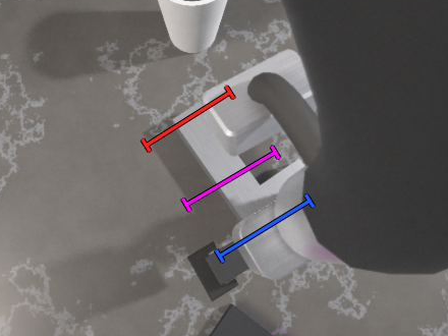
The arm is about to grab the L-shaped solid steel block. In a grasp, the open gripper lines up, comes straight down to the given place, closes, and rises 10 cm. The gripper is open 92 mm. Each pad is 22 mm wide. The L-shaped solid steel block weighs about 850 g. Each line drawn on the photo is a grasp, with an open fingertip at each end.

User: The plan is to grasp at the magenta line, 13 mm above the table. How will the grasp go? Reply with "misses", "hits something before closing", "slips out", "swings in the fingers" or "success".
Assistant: success
